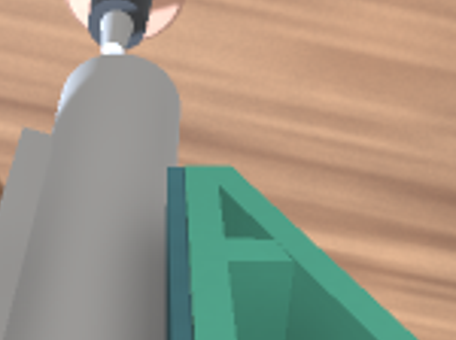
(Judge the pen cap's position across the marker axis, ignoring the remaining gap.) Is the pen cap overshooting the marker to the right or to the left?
right

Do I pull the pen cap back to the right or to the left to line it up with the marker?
left

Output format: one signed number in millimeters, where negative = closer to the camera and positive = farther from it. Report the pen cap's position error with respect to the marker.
1.0

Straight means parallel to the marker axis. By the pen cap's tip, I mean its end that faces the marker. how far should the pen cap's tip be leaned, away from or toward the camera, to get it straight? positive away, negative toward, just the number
-2.8°

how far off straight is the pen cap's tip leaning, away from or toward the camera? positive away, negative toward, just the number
+2.8°

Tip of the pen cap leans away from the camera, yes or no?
Yes
